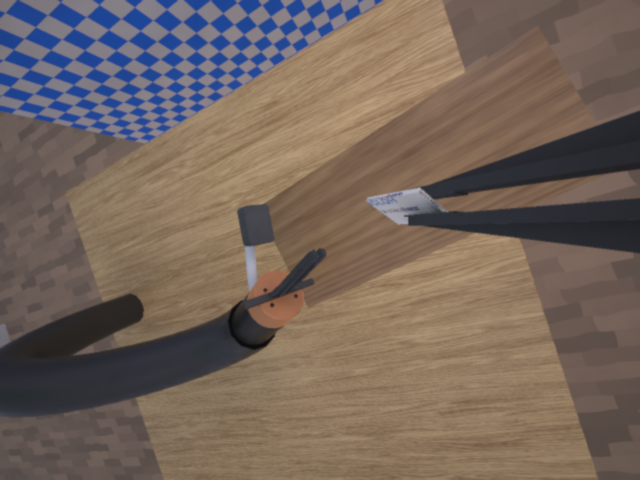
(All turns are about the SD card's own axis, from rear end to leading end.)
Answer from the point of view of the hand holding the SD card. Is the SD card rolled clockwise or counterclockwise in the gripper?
Clockwise
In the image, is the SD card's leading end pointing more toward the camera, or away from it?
Away
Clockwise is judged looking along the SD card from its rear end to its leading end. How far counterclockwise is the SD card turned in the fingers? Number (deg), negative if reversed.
-26.8
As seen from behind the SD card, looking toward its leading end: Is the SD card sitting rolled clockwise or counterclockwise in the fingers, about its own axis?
Clockwise
